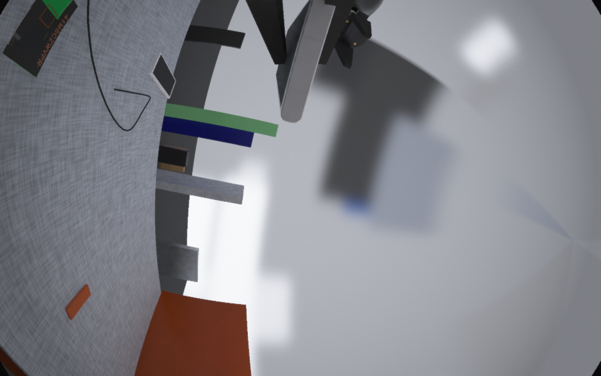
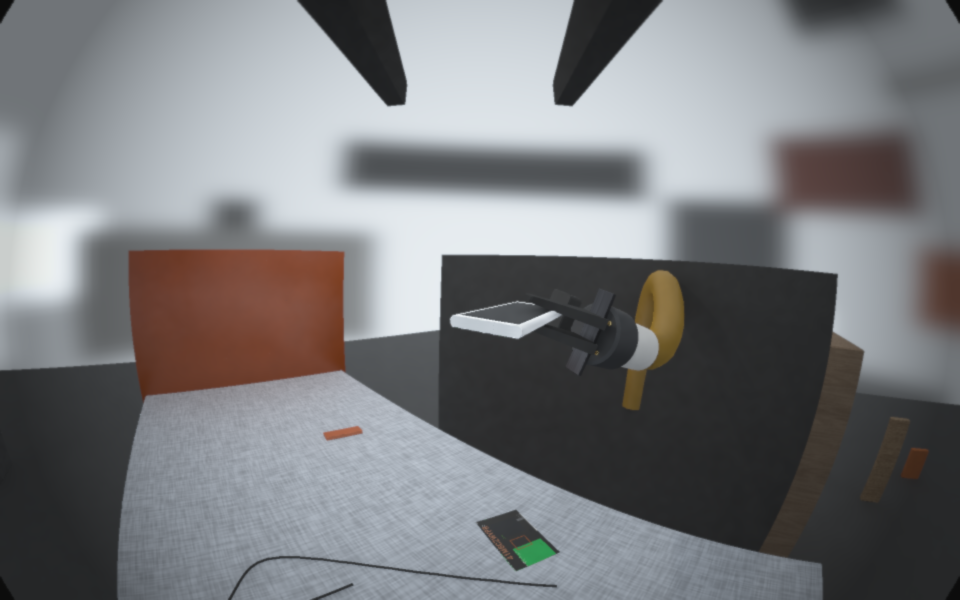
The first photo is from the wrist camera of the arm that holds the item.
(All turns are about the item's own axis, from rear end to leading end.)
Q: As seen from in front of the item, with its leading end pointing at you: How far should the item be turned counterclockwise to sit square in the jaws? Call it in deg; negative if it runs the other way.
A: -15
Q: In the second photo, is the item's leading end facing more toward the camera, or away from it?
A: toward
